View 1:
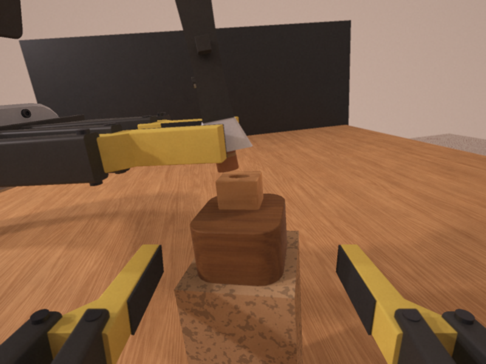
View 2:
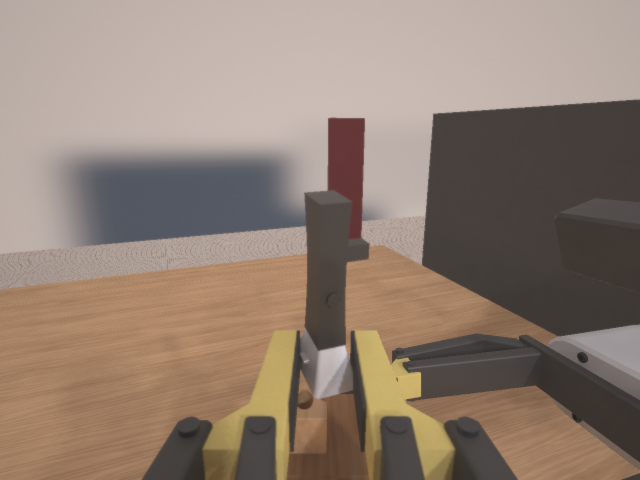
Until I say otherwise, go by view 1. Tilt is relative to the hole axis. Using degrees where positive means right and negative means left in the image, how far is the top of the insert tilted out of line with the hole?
-5°
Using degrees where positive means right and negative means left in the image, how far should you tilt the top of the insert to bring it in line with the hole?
5°
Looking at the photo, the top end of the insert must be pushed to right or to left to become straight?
right
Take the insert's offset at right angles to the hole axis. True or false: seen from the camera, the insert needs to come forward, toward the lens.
False
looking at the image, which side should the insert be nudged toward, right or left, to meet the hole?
right
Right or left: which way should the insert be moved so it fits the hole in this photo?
right
